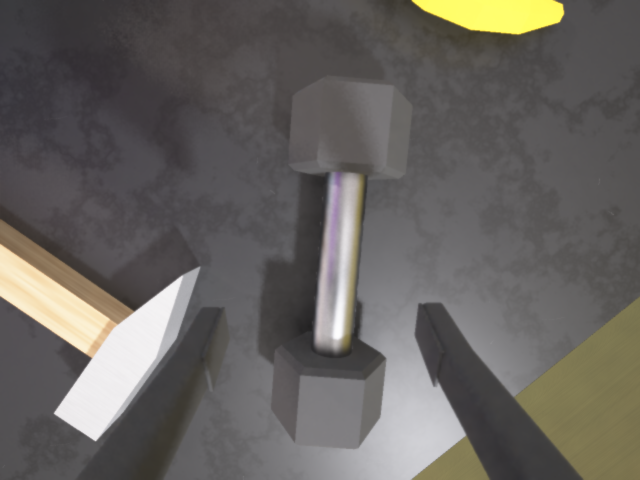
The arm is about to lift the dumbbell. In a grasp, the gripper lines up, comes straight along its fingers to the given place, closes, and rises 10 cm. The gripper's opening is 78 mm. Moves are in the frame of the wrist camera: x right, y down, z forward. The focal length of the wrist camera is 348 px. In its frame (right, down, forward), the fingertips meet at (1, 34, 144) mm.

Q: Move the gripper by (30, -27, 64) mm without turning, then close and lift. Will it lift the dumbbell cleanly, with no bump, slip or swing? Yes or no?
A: Yes

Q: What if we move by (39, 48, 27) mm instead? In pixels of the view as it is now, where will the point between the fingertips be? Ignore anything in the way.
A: (401, 406)

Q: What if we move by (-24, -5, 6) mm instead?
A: (265, 307)
